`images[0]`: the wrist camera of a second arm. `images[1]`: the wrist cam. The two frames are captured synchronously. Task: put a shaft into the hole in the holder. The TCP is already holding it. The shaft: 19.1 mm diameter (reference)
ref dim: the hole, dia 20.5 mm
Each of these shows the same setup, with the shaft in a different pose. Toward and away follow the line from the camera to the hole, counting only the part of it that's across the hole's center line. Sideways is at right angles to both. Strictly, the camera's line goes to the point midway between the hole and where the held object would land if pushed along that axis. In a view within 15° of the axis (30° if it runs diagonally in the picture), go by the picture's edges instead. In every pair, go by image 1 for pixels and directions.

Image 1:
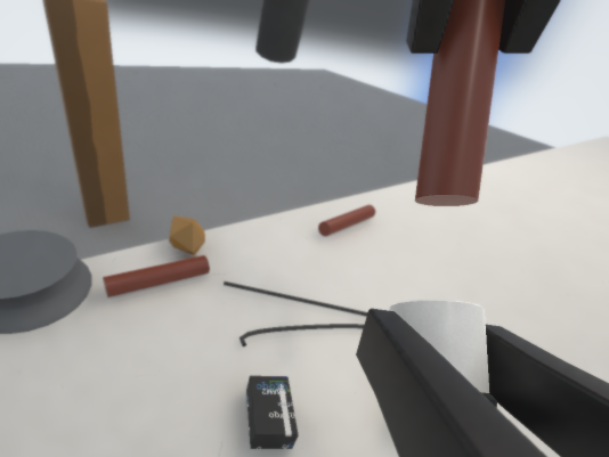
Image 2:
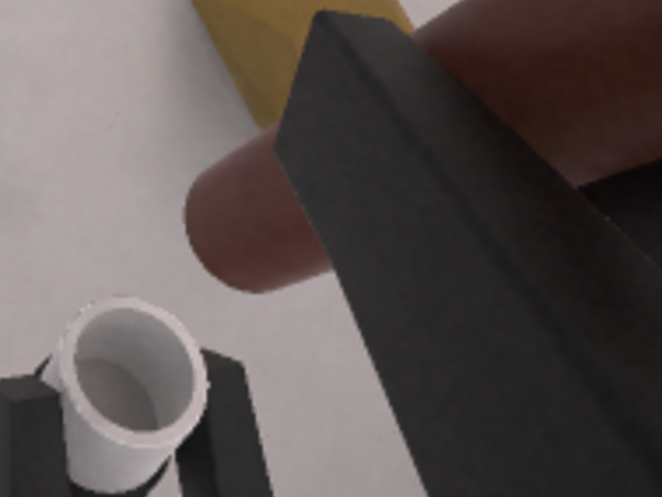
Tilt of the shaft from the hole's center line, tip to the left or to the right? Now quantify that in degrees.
left, 8 degrees
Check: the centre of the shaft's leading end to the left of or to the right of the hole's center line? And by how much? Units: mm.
right, 4.0 mm
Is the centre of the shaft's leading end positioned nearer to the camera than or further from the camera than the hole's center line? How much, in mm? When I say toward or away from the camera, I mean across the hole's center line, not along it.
further, 7.8 mm
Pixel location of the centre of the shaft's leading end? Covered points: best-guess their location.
(445, 201)
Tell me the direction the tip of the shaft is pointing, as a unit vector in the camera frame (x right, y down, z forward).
[-0.11, 0.99, 0.04]

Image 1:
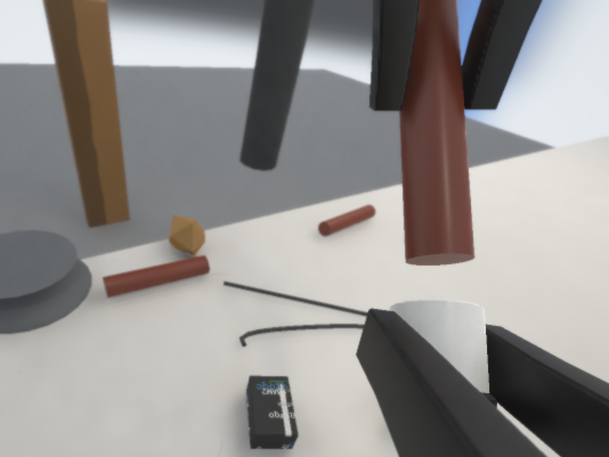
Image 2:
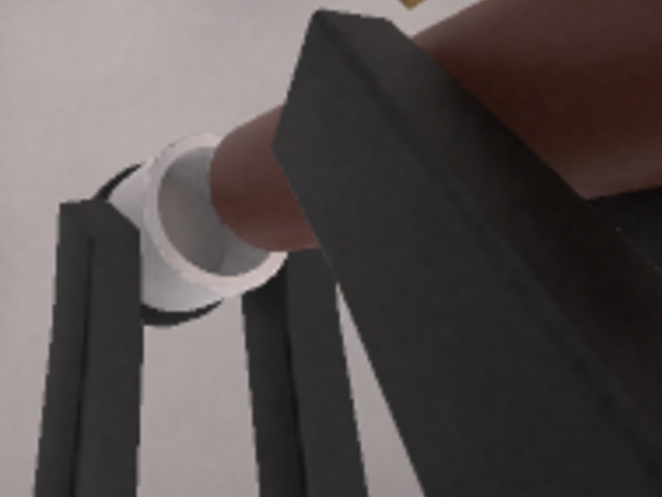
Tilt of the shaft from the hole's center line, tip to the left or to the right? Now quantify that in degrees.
right, 1 degree
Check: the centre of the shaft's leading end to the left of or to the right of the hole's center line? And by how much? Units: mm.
right, 1.5 mm
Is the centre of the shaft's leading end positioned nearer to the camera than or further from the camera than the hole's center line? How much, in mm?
further, 1.1 mm
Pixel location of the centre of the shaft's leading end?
(438, 260)
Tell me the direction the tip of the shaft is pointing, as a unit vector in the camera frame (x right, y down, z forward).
[-0.03, 0.99, -0.14]

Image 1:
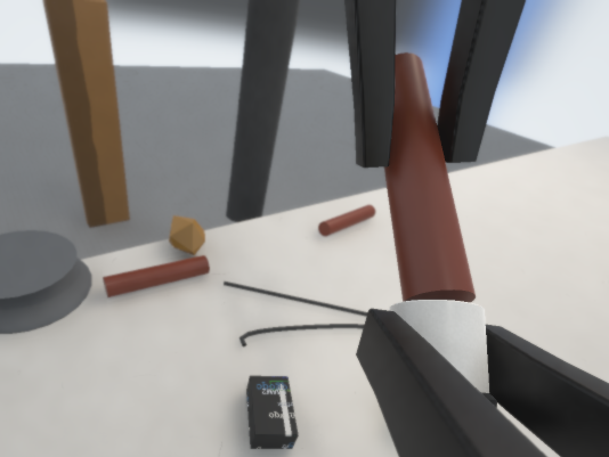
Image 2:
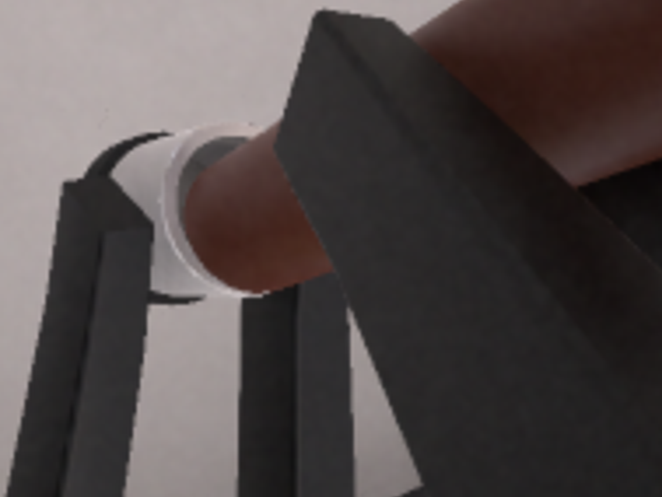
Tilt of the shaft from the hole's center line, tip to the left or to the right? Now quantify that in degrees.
right, 7 degrees
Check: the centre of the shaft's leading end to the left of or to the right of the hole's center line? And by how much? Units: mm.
right, 1.1 mm
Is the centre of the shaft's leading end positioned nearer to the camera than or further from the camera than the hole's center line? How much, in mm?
nearer, 2.5 mm
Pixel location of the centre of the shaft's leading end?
(438, 301)
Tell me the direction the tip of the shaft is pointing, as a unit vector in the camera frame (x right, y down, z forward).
[-0.05, 0.92, -0.39]

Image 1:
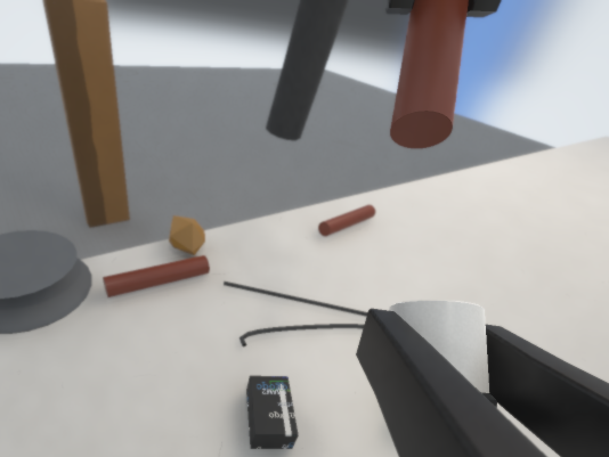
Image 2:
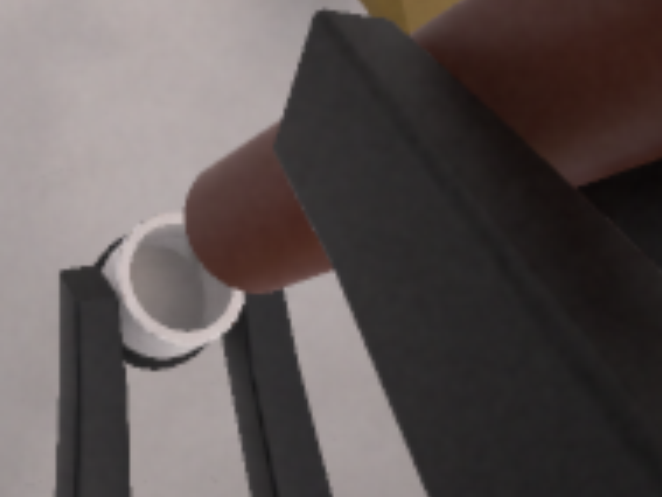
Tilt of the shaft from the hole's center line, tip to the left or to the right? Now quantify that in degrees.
left, 7 degrees
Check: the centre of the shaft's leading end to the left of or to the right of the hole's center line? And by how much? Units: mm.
left, 3.0 mm
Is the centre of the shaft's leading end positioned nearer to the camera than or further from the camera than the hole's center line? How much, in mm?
nearer, 4.8 mm
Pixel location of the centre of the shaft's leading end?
(420, 131)
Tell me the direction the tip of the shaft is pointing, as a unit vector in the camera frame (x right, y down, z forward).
[-0.24, 0.95, -0.22]

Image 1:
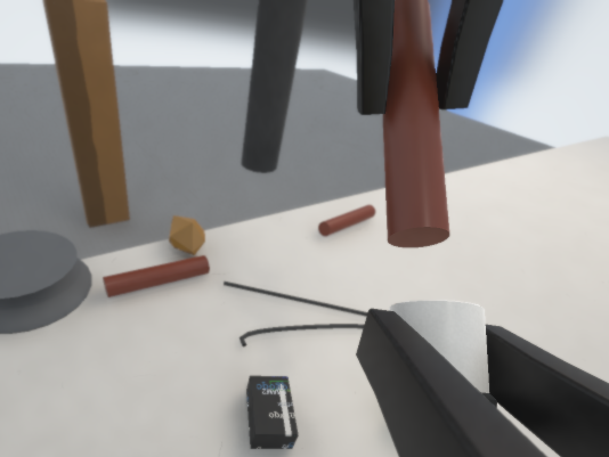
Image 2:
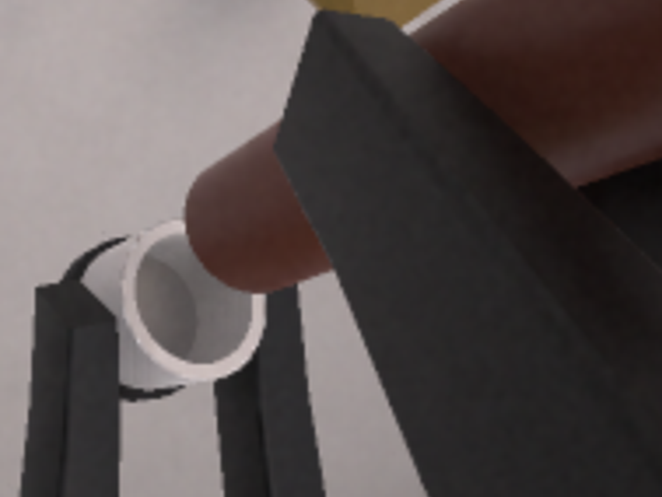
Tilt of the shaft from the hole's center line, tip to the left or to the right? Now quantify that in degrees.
right, 2 degrees
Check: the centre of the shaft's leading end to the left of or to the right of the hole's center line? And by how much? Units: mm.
left, 4.3 mm
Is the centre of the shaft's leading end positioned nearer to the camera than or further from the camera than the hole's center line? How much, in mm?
further, 5.2 mm
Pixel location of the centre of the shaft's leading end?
(417, 238)
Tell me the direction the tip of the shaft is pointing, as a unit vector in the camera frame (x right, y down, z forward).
[-0.07, 0.97, -0.25]
